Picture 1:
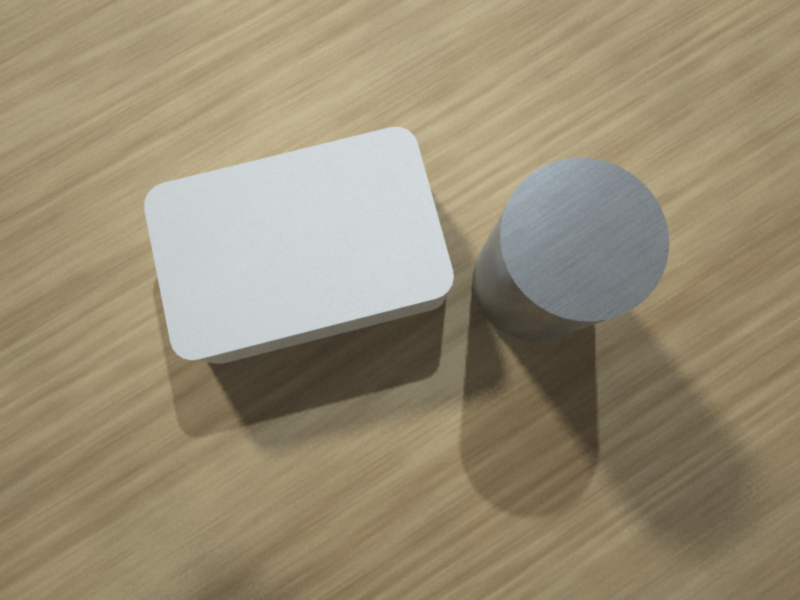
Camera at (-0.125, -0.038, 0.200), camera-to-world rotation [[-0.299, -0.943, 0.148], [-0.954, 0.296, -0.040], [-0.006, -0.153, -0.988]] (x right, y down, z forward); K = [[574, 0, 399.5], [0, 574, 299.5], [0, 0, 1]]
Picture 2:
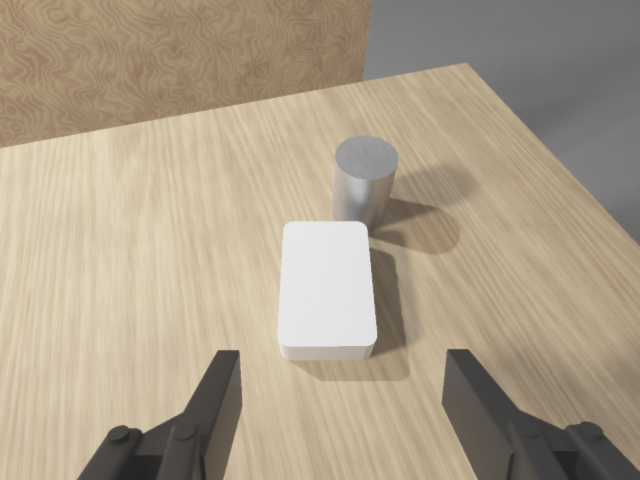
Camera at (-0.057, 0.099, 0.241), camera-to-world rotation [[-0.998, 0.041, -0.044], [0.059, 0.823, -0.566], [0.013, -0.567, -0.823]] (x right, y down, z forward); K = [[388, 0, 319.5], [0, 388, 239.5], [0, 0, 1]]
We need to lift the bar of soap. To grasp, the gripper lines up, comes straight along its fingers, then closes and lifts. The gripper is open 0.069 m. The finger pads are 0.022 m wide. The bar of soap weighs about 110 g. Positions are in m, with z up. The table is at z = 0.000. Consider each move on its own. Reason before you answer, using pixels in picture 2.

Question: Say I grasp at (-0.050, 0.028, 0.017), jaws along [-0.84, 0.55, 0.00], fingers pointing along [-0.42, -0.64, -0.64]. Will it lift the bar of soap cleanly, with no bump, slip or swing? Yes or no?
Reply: Open fingertips: (245, 330) and (347, 390)
Their height above the table: 0.017 m
Way in: clear.
The fingers overlap it by 0.004 m from their tips.
They meet a corner or a slope.
That's too steep for friction to hold.
Answer: No

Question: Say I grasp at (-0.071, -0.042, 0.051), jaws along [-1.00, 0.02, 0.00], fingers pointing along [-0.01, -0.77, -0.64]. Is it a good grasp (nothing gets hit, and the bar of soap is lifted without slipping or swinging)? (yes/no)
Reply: Open fingertips: (268, 228) and (381, 225)
Their height above the table: 0.051 m
Way in: clear.
Between the pads: nothing. They close 0.021 m to the side of it.
Answer: no

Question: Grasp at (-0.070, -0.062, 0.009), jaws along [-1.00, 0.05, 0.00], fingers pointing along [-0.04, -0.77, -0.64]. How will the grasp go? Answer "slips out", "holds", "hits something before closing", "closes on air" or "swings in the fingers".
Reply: Open fingertips: (272, 238) and (367, 238)
Their height above the table: 0.009 m
Way in: clear.
The fingers overlap it by 0.039 m from their tips.
Width at the pads: 0.057 m
Once gripped, the pads press on it head-on.
Weight: about 110 g
Center of mass: (325, 287)
The pads can hold that.
Answer: holds

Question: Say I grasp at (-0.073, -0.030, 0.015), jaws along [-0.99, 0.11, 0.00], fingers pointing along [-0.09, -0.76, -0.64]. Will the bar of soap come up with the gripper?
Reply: Open fingertips: (275, 269) and (378, 275)
Their height above the table: 0.015 m
Way in: clear.
The fingers overlap it by 0.030 m from their tips.
Width at the pads: 0.059 m
Once gripped, the pads press on it head-on.
Weight: about 110 g
Center of mass: (325, 287)
The pads can hold that.
Answer: Yes

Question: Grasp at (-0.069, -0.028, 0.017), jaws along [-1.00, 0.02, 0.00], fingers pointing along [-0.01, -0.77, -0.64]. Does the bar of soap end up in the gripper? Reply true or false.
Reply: Open fingertips: (269, 275) and (373, 272)
Their height above the table: 0.017 m
Way in: clear.
The fingers overlap it by 0.028 m from their tips.
Width at the pads: 0.057 m
Once gripped, the pads press on it head-on.
Weight: about 110 g
Center of mass: (325, 287)
The pads can hold that.
Answer: true
